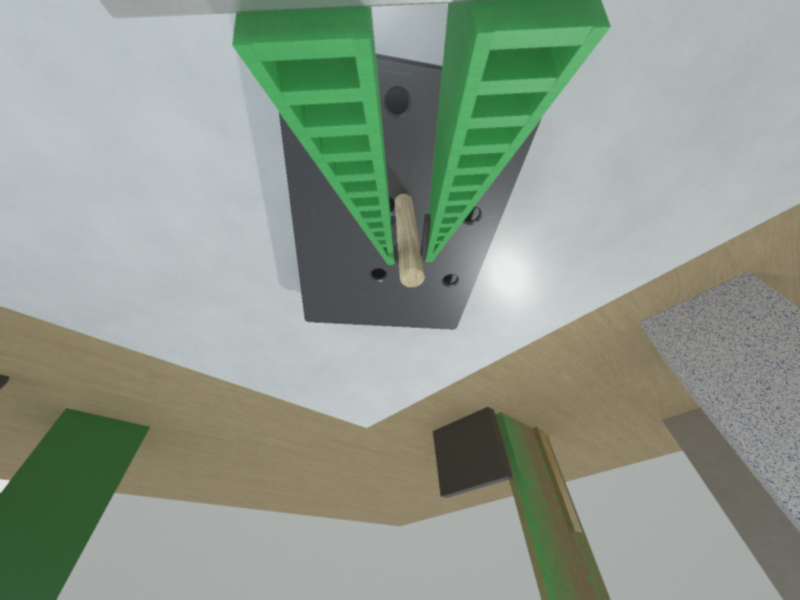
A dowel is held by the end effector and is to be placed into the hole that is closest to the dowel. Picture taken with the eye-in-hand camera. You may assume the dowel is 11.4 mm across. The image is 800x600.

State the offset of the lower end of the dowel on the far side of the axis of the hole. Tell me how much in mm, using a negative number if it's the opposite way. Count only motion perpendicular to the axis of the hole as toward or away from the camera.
-3.2

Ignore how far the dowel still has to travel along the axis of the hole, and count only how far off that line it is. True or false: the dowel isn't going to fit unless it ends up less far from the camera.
False

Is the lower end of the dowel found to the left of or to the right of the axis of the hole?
Right

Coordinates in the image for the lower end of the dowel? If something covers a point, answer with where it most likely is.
(403, 201)

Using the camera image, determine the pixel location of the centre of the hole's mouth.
(386, 206)

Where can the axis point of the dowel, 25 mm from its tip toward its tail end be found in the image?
(405, 221)

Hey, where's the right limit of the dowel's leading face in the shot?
(410, 201)

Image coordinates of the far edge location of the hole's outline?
(386, 214)

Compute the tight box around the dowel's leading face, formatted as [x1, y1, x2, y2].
[396, 194, 410, 208]

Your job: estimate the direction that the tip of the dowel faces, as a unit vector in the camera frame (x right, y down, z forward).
[-0.06, -0.70, 0.71]

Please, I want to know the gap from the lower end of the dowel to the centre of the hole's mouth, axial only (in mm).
1.3

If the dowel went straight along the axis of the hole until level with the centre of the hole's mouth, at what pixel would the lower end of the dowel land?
(403, 200)

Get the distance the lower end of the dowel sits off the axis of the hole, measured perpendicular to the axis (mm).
12.0
